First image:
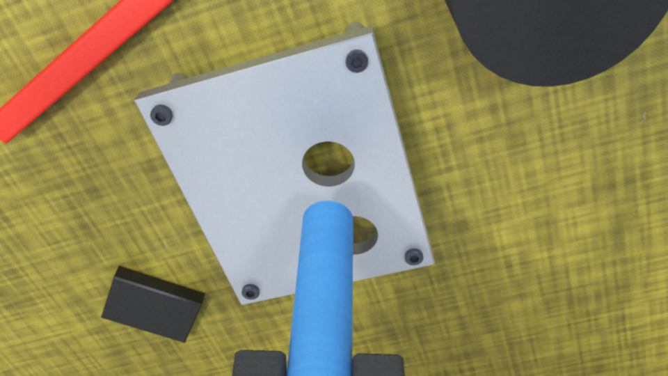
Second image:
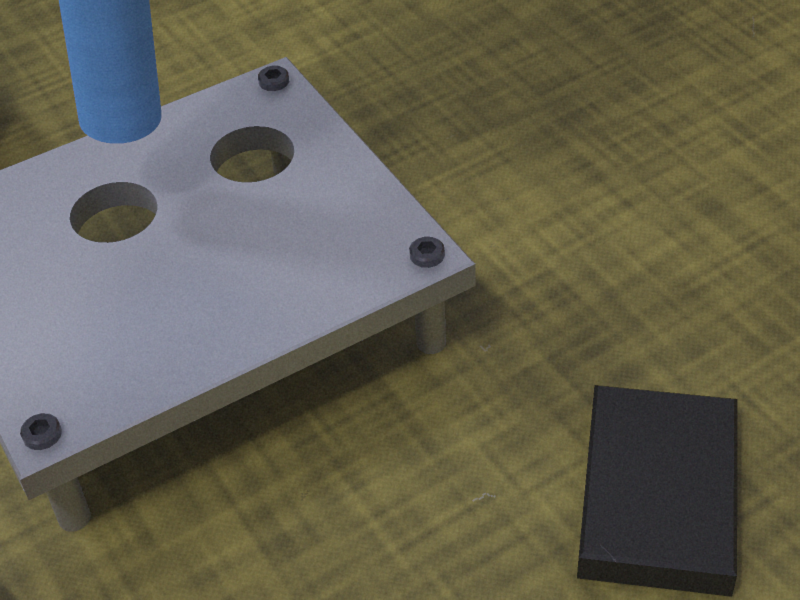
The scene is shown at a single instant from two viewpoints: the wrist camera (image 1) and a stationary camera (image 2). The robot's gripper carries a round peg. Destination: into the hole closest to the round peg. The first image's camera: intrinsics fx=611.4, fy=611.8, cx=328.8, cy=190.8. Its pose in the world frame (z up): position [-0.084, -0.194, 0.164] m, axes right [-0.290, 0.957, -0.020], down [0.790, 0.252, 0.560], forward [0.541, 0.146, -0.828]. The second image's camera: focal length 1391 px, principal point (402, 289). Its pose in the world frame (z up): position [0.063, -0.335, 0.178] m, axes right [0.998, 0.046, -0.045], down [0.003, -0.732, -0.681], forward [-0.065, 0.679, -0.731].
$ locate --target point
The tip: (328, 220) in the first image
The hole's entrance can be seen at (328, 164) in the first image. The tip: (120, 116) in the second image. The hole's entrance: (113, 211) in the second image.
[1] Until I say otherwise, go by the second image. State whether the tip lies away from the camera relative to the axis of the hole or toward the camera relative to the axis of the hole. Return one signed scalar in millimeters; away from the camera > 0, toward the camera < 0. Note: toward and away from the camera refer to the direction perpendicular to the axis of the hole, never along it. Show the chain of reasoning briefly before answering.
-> The second image: tip at (120, 116), hole at (113, 211)
The first image: tip at (328, 220), hole at (328, 164)
Let g be the gap along the axis, d the offset away from the second image's camera, and s the offset to the right in the second image
s ≈ 4.8 mm
In the second image it looks 14.0 mm out along the axis: 0.74 g + 0.67 d - 0.01 s = 14.0
In the first image it looks 0.5 mm across the axis (right is positive): 1.0 d + 0.09 s = 0.5
Solving: g = 18.9 mm, d = 0.1 mm
Answer: 0.1
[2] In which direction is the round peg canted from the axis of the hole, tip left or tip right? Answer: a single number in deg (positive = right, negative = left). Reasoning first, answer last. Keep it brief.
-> Tip at (120, 116)
20 mm back along its center line: (105, 10)
If it were straight, that would be at (93, 10)
The difference has a component of 11.7 px right
At about 6.97 px/mm, that's 11.7 / 6.97 = 1.7 mm
Its back end leans asin(1.7 / 20) = 5° that way, so its tip points left
Answer: -5
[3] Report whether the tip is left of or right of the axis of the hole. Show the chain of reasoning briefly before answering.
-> Tip at (120, 116), hole at (113, 211)
Gap along the axis ≈ 18.9 mm
Pushed straight in, it lands at (142, 204)
Its miss has a component of 29.6 px right
Scale that way ≈ 6.14 px/mm
Offset = 29.6 / 6.14 = 4.8 mm
Answer: right
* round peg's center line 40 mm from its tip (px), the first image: (320, 352)
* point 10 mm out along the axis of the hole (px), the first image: (327, 184)
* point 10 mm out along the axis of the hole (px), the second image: (101, 166)
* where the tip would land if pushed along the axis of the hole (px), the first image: (329, 179)
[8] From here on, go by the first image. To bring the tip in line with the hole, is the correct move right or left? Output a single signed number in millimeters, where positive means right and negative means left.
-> -0.5
